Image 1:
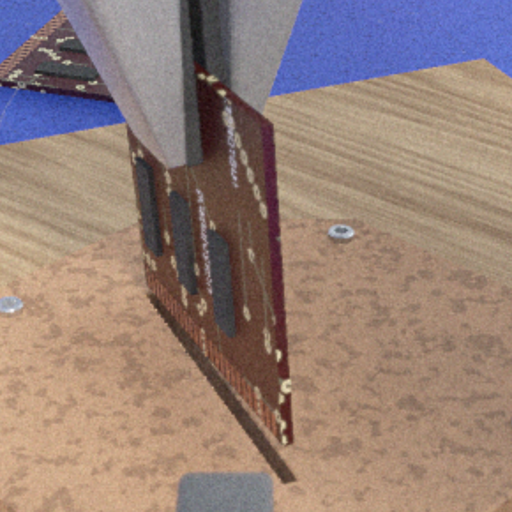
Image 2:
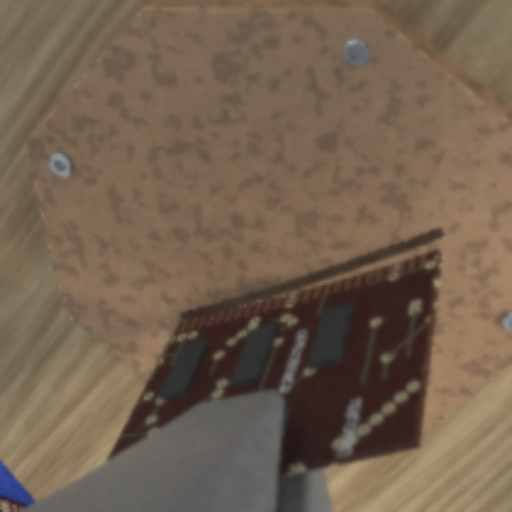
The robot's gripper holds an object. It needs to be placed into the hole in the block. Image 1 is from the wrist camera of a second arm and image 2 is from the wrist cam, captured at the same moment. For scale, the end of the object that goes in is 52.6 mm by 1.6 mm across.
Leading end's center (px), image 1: [213, 357]
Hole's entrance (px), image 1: [215, 378]
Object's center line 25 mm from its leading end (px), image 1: [198, 201]
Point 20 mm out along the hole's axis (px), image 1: [212, 261]
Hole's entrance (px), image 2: [305, 281]
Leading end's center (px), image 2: [303, 293]
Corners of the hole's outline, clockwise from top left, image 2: [179, 314], [439, 227], [444, 237], [185, 322]
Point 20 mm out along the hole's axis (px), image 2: [287, 345]
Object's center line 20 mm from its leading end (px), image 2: [278, 366]
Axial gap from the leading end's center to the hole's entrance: 3.8 mm
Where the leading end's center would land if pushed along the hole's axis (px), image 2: [306, 282]
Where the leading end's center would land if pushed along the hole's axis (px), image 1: [213, 378]
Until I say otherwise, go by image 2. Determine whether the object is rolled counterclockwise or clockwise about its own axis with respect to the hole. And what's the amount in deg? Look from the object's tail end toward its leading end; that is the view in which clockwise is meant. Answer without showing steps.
0°
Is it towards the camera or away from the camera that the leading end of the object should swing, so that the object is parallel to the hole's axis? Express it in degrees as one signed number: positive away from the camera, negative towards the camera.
5
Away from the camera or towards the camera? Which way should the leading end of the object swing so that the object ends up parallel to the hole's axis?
Away
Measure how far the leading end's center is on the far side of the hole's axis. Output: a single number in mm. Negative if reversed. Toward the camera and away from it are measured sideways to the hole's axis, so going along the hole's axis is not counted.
0.2
